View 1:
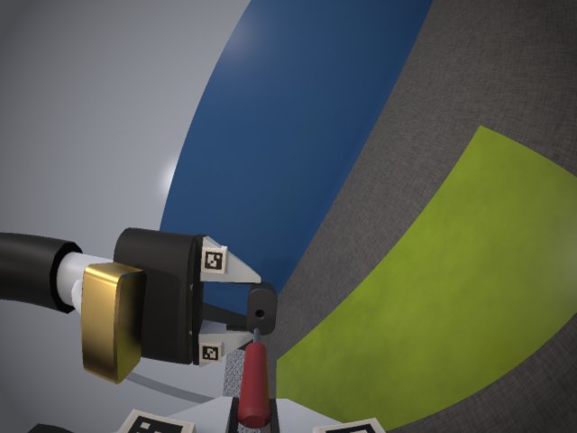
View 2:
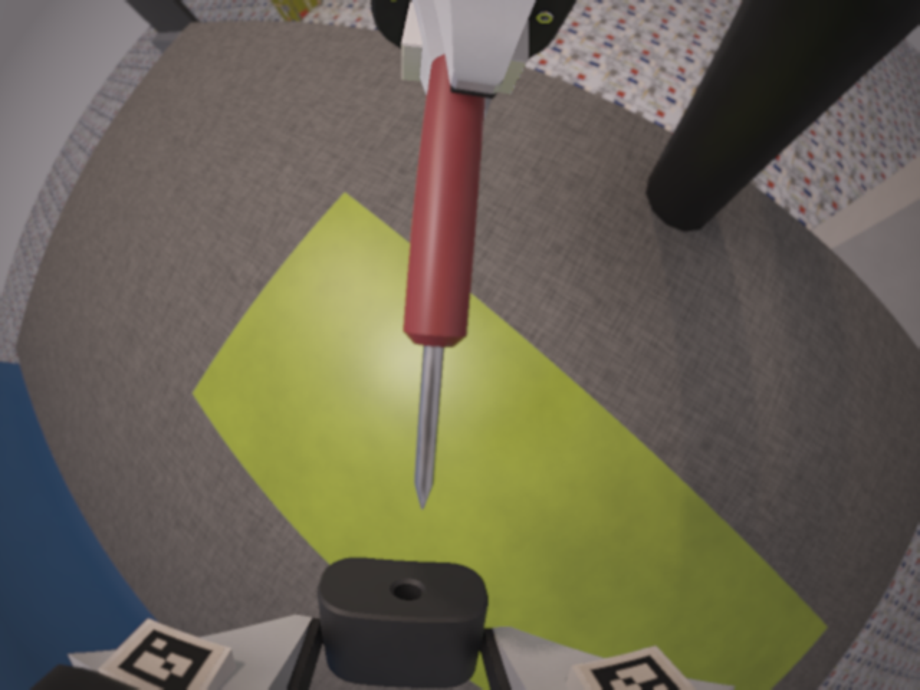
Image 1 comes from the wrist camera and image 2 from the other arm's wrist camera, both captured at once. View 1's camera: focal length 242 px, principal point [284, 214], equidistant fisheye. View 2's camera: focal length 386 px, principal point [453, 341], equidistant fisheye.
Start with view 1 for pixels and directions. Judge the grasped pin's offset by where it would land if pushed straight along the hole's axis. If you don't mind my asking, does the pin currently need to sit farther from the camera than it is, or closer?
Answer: closer

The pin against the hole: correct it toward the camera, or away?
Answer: toward the camera
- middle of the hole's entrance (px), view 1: [260, 314]
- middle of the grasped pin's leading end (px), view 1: [257, 327]
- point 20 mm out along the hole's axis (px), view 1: [260, 324]
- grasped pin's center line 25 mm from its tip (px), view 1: [256, 344]
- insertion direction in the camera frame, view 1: [-0.10, 0.07, 0.99]
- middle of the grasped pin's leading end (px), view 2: [422, 508]
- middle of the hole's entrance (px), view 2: [407, 589]
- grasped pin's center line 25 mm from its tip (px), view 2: [431, 379]
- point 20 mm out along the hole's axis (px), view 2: [411, 512]
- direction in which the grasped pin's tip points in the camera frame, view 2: [-0.08, 0.99, 0.07]
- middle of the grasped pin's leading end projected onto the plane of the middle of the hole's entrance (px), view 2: [417, 594]
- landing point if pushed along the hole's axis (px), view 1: [257, 316]
